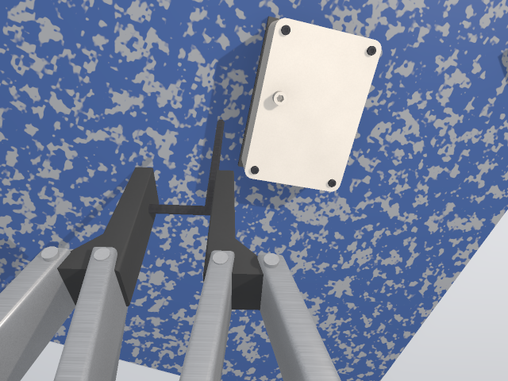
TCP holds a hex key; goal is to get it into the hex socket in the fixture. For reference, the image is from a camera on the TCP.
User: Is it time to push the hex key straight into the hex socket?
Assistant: No. Tilt the hex key's back end 6 degrees to the right and 20 degrees toward the top of the picture, pivoting on its tip. Roll it 11 degrees clockwise, as seen from its back end. Move the hex key 31 mm to the right and 10 mm toward the top of the picture. Then guide it straight in.
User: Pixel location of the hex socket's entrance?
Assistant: (280, 98)
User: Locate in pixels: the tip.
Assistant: (220, 121)
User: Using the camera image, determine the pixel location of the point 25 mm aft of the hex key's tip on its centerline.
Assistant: (217, 150)
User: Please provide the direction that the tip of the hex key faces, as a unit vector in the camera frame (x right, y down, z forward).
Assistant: [0.00, -0.66, 0.75]
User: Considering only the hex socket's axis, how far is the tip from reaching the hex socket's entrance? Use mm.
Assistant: Unclear when looking along the axis: roughly 3 to 24 mm. A side view would settle it.
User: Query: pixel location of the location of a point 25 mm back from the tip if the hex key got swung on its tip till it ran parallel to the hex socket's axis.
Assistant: (222, 132)
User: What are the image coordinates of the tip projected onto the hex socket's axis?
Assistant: (282, 100)
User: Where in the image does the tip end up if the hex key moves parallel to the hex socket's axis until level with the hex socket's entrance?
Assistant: (220, 119)
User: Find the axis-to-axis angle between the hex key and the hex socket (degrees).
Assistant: 21
